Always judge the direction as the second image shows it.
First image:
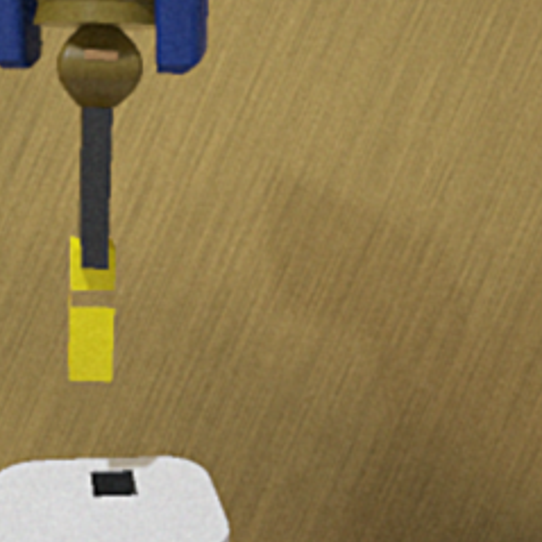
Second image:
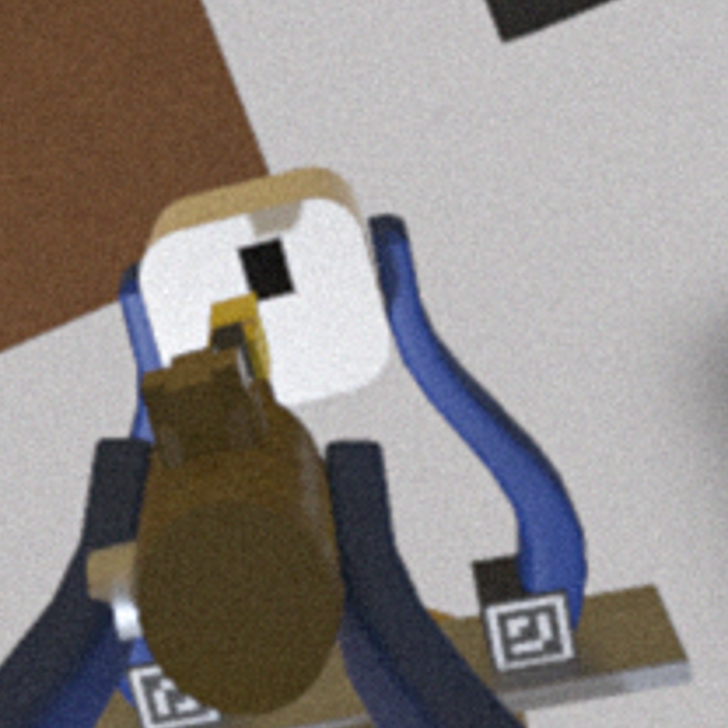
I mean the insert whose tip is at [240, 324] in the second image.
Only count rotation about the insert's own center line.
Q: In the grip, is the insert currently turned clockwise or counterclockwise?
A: counterclockwise
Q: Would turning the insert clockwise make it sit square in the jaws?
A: yes
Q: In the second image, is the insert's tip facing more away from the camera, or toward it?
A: away
